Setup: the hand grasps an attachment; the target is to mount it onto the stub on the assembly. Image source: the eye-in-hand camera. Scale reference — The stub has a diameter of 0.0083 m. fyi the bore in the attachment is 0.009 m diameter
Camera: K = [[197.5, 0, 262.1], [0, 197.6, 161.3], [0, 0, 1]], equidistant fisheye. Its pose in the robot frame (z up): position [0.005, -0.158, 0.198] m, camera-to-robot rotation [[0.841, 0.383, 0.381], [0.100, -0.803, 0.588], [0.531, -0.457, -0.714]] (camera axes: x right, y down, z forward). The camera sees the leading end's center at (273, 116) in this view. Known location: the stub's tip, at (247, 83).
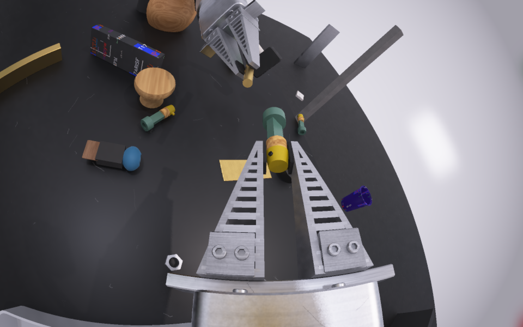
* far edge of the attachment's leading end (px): (273, 125)
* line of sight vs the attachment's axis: 35°
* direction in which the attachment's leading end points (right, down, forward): [-0.01, -0.74, 0.67]
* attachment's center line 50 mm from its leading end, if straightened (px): (277, 165)
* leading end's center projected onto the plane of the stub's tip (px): (272, 99)
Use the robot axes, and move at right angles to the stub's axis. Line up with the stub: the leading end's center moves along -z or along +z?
+z
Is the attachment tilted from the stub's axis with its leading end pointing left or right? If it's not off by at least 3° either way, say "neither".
neither
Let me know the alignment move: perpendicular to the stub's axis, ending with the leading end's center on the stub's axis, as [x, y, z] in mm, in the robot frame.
[-26.1, -0.5, 2.2]
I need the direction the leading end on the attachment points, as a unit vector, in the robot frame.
[-0.04, 0.99, -0.14]
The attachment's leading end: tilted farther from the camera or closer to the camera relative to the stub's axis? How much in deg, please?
0°
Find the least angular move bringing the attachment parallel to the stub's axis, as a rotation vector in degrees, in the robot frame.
[0, 0, -1]
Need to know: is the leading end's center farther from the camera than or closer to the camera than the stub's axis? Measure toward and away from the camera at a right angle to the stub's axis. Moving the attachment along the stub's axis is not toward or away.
farther
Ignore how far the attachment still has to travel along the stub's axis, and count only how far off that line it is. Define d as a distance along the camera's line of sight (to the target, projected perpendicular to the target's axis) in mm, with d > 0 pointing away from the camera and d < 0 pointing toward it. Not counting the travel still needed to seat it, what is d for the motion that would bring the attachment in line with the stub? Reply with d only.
-15.5
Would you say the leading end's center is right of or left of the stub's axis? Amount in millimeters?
right, 21.1 mm
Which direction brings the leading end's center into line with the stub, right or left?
left
